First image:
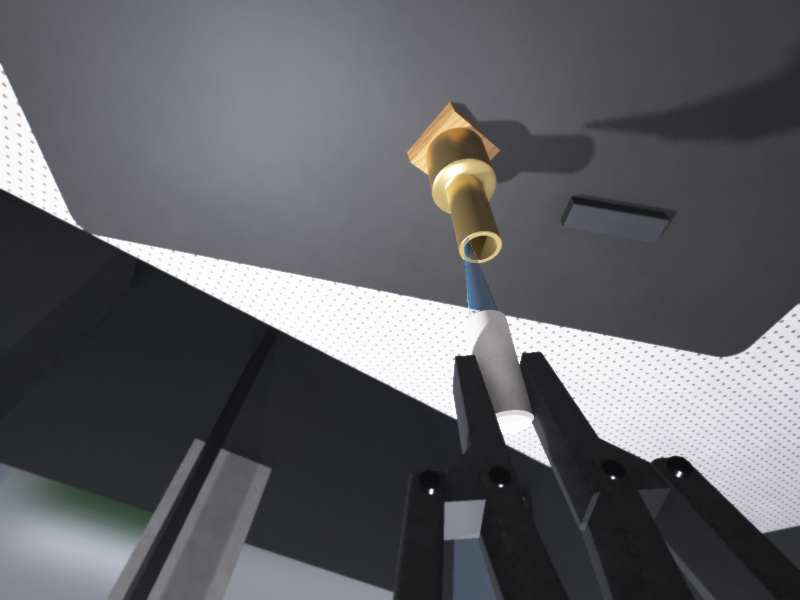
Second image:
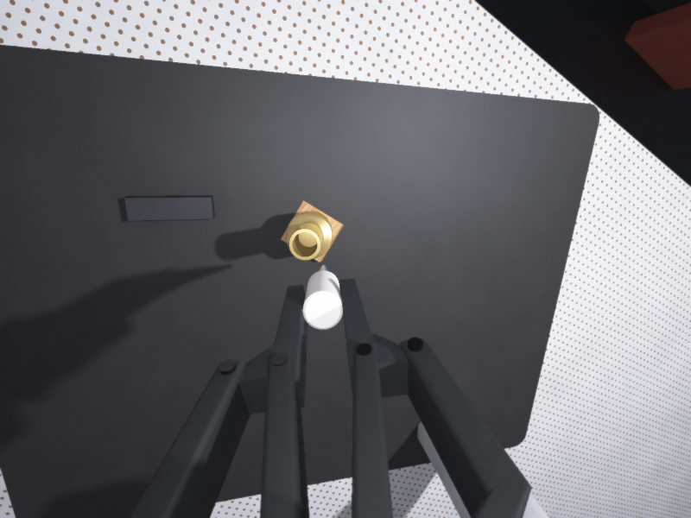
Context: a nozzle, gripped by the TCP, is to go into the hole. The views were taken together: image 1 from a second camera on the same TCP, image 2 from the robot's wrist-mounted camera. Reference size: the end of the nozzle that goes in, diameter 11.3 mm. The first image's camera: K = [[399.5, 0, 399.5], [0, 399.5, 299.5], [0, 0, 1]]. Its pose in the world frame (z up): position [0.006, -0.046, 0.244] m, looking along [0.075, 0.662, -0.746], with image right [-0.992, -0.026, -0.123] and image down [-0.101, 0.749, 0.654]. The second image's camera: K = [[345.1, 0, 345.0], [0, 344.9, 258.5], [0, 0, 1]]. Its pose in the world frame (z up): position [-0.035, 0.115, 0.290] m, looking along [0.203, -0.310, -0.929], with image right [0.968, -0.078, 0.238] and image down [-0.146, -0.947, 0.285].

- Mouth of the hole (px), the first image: x=480, y=248
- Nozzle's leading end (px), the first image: x=466, y=238
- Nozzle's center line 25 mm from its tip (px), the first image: x=475, y=281
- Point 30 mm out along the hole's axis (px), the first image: x=494, y=296
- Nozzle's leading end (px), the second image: x=323, y=266
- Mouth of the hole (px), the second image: x=304, y=244
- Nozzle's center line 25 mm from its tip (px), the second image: x=323, y=276
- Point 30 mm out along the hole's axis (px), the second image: x=301, y=252
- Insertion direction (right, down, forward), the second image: [-0.05, -0.17, 0.98]
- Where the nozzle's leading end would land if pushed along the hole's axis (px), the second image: x=323, y=264
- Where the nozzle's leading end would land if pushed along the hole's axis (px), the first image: x=462, y=225
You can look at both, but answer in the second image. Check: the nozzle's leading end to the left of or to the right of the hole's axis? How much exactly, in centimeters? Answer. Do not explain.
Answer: 1.16 cm right
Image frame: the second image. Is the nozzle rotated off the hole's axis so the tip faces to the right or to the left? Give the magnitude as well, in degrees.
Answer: 1° left
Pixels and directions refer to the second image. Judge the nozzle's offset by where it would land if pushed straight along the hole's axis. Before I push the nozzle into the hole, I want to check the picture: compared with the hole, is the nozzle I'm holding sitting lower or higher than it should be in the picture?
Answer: lower
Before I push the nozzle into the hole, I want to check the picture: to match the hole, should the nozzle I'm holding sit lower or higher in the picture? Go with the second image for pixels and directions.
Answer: higher
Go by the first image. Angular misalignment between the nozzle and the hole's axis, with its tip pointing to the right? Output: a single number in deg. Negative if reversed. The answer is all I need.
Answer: 1
